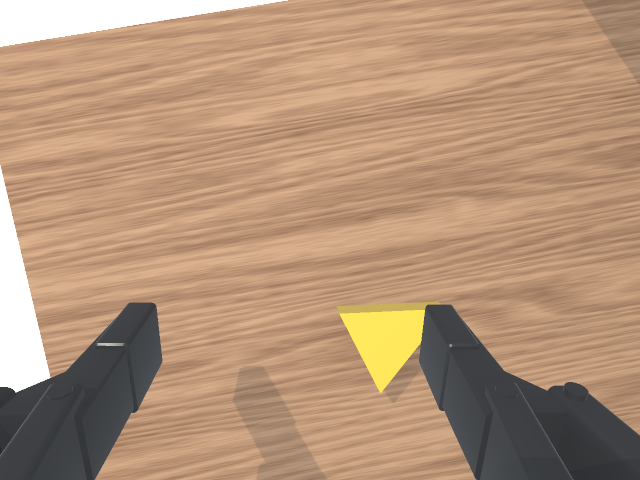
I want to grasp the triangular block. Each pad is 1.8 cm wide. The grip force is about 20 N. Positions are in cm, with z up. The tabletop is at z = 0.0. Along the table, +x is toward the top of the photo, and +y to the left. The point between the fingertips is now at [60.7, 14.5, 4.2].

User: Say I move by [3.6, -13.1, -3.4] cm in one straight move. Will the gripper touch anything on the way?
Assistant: No.

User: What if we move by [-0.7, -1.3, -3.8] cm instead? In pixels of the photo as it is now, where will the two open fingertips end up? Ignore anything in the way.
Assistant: [227, 322] and [427, 323]

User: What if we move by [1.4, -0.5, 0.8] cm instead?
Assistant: [166, 294] and [445, 296]
